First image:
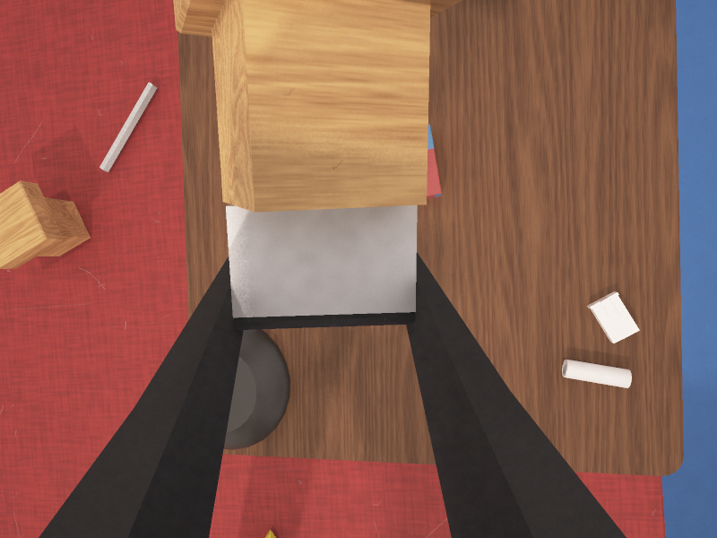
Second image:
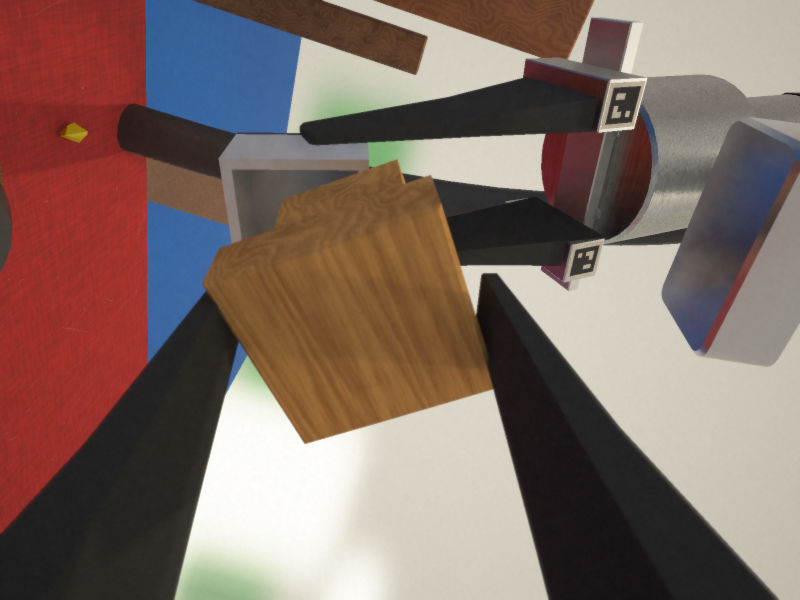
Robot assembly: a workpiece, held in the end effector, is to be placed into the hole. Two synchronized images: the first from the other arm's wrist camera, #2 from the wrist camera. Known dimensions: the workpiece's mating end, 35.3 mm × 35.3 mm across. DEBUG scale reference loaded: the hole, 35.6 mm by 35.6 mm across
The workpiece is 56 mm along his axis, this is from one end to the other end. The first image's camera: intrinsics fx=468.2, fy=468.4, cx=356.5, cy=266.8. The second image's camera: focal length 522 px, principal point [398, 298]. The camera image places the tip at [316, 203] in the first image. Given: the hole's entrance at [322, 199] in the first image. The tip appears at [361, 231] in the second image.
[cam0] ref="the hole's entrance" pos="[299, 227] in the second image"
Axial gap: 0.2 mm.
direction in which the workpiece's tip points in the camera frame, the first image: [0.01, 0.98, 0.20]
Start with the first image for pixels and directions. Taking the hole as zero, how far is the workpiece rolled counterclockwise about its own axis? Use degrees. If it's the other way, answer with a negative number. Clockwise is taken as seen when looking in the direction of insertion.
20
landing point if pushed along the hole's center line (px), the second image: [361, 231]
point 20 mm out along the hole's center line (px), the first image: [320, 120]
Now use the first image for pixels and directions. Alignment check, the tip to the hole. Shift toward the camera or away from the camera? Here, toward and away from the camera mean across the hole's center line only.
away
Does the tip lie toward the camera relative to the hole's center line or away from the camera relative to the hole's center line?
toward
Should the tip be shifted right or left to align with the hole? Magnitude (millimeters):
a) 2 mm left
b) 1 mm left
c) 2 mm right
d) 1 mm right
c
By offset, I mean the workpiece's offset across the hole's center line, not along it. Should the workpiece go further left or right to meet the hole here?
right
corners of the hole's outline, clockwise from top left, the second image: [231, 169], [358, 170], [359, 277], [247, 278]
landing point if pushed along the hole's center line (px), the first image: [316, 204]
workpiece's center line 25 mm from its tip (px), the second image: [361, 272]
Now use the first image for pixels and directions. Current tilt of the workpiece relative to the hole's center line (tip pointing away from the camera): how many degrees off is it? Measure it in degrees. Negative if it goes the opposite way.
0
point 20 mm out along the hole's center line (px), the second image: [293, 258]
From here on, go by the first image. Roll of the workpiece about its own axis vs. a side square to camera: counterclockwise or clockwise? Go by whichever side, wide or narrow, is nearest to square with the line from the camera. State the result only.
counterclockwise
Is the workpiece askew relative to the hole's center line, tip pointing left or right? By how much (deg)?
0°
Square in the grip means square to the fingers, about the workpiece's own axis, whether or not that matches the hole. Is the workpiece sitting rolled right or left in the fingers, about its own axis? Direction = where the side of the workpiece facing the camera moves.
right
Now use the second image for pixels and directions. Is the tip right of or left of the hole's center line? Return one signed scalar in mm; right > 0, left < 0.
18
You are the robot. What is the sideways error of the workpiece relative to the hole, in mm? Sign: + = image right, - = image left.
+18 mm
